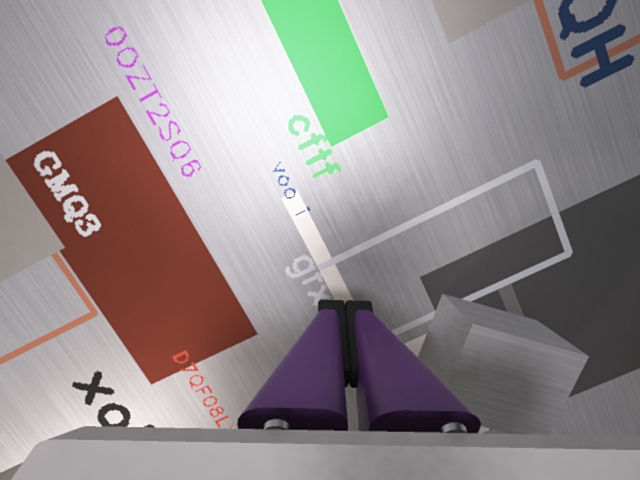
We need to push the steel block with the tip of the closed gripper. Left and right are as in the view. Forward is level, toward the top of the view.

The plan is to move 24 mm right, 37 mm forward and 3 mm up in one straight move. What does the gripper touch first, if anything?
Nothing

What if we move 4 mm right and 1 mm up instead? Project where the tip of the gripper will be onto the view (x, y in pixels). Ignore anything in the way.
(355, 310)

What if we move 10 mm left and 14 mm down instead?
(317, 294)

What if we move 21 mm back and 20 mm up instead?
(348, 397)
